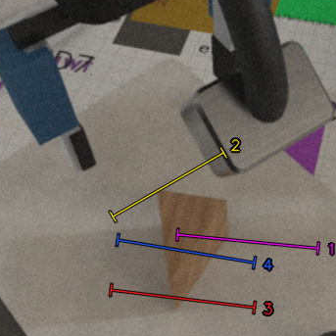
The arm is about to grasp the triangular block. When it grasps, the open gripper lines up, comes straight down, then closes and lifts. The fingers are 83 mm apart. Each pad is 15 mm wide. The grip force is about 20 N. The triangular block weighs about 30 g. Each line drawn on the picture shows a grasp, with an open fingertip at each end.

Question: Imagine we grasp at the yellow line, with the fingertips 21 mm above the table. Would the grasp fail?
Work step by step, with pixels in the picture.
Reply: Open fingertips: (112, 216) and (223, 152)
Way in: clear.
Between the pads: nothing. They close 6 mm to the side of it.
Answer: Yes
